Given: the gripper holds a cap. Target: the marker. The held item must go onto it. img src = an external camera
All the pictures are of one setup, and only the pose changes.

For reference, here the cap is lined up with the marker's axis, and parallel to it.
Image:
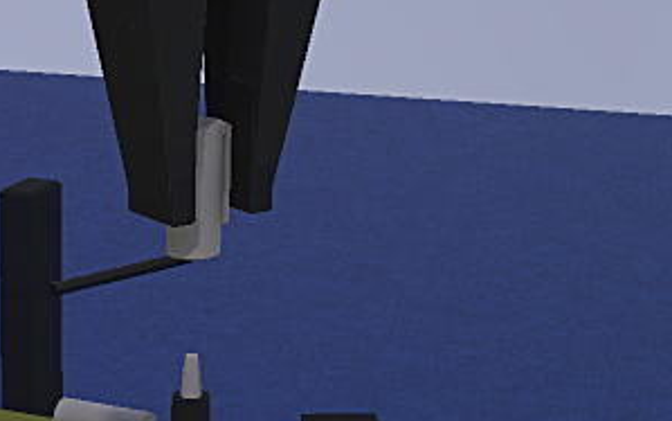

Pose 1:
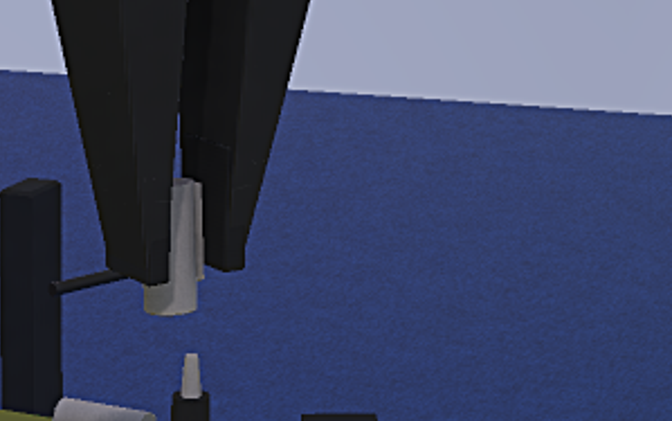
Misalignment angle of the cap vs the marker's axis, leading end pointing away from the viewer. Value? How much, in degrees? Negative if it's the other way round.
-4
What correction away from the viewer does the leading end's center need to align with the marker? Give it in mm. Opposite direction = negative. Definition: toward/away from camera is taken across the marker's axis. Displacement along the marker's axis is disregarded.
-7.5
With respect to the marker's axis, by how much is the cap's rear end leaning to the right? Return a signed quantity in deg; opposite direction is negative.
-3
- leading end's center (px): (170, 310)

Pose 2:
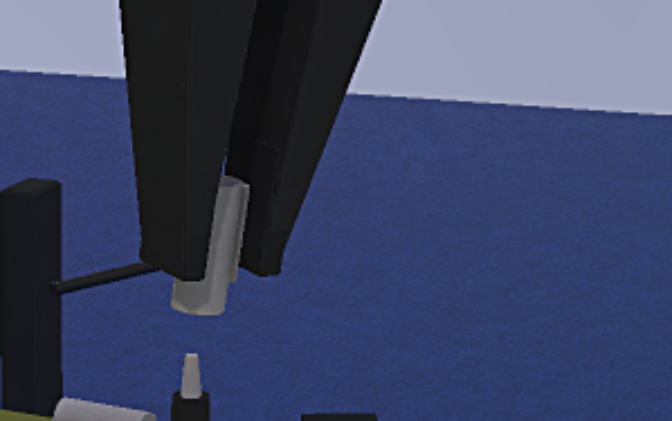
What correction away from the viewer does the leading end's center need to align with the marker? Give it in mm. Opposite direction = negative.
1.7
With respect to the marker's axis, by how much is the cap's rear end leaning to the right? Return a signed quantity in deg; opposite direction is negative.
7
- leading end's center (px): (197, 308)
